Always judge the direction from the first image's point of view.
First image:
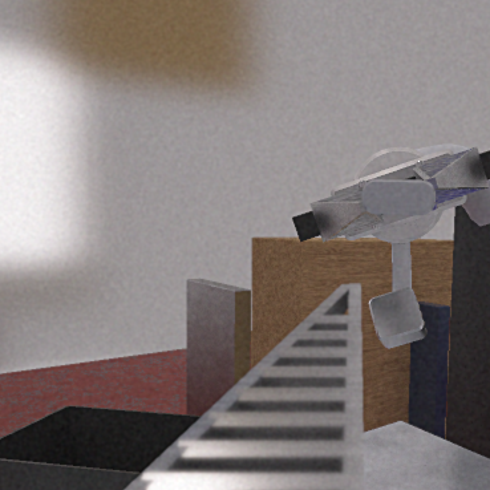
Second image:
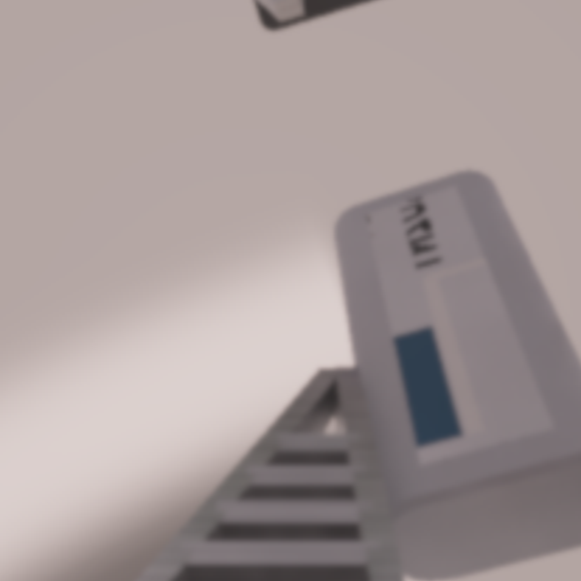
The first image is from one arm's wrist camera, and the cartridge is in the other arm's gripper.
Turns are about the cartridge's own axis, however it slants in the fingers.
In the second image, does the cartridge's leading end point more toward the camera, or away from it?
Away
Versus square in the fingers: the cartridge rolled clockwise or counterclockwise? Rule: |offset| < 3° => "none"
Clockwise
